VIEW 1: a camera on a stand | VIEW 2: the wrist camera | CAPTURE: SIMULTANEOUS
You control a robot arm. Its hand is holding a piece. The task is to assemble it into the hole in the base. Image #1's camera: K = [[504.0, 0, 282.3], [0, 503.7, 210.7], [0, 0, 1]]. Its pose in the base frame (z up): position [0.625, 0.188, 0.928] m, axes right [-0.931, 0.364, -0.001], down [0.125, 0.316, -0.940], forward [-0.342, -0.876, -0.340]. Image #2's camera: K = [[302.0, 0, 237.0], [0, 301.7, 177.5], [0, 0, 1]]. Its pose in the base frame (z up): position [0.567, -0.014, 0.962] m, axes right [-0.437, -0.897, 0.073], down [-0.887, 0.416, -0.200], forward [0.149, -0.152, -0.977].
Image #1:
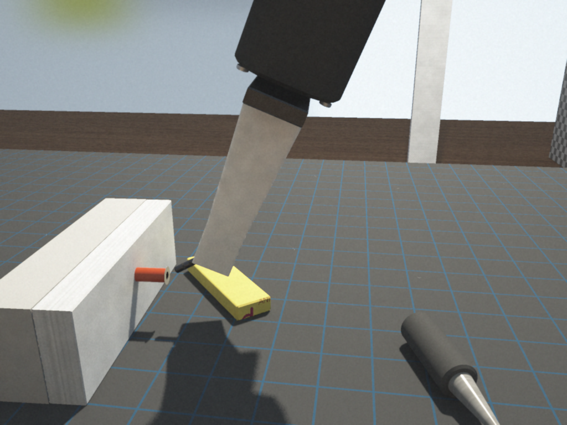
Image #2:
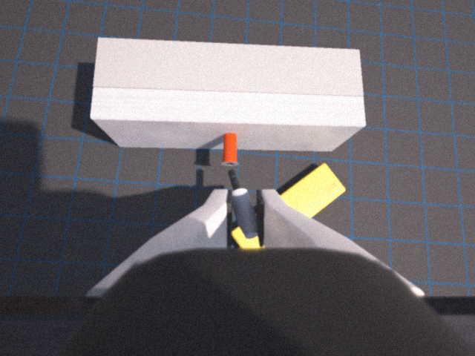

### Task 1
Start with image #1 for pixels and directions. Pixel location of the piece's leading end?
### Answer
(175, 270)
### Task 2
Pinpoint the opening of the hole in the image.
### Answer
(167, 275)
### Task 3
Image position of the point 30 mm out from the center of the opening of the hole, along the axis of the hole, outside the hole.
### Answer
(228, 277)
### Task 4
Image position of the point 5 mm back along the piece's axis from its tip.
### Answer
(184, 265)
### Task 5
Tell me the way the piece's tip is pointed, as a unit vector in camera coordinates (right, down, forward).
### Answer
[-0.90, 0.44, -0.01]
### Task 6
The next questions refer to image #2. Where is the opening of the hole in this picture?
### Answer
(229, 163)
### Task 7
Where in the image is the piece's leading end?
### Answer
(231, 170)
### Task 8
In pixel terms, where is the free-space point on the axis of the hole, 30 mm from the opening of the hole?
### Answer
(229, 224)
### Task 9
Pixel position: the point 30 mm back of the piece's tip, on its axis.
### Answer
(248, 224)
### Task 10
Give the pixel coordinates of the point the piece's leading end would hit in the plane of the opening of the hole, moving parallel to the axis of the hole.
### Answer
(231, 162)
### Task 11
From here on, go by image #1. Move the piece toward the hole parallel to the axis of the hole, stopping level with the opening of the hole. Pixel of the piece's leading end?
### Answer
(166, 270)
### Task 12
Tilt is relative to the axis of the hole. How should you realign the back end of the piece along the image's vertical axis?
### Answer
Tilt it down
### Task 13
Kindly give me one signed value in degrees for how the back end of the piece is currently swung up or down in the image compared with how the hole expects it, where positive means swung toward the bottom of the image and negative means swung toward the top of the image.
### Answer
-28°
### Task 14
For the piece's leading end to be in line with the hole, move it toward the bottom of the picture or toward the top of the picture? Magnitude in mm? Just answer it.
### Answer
Down, 2.6 mm
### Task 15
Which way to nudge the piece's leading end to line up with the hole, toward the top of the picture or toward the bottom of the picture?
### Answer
Down
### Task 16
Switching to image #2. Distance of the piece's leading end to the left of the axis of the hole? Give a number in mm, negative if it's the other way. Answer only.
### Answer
-0.6
